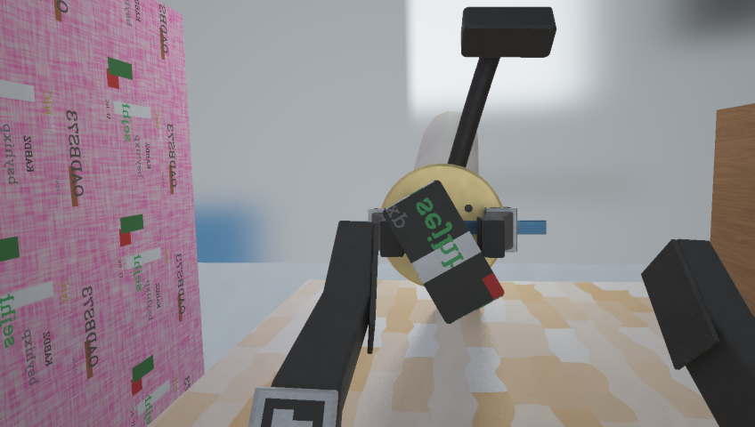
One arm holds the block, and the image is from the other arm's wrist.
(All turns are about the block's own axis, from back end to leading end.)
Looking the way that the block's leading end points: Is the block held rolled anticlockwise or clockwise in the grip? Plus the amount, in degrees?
30° clockwise
